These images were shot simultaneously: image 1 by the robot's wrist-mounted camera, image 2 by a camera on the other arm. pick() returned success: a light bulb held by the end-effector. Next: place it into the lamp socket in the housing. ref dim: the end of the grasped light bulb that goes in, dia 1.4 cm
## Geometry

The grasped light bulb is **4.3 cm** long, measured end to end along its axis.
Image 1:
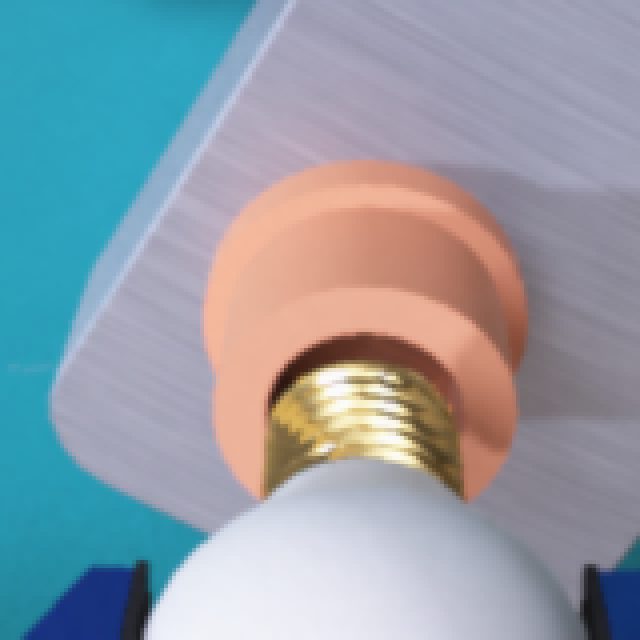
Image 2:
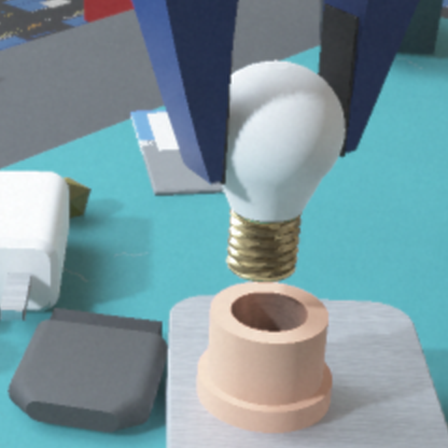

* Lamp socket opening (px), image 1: (365, 416)
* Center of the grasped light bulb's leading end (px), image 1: (362, 436)
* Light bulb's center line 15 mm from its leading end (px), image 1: (364, 552)
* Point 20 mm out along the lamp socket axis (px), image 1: (364, 562)
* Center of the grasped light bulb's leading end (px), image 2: (261, 266)
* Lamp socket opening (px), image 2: (269, 311)
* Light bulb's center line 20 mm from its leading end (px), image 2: (268, 177)
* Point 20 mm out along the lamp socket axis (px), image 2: (275, 224)
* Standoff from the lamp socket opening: 9 mm
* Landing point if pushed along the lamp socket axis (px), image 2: (258, 303)
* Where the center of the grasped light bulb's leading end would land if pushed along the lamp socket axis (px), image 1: (363, 378)

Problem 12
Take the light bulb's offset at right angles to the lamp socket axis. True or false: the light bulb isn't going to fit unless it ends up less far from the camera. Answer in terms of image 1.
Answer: False

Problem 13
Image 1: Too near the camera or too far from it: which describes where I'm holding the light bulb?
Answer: Too near the camera.

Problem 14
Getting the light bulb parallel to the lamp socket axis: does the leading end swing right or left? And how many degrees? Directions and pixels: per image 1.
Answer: Right, 0.6°

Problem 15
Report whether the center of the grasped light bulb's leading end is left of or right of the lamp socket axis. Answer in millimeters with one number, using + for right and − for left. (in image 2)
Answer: -2

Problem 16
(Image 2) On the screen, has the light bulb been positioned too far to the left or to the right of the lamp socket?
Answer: It has been positioned too far to the left.
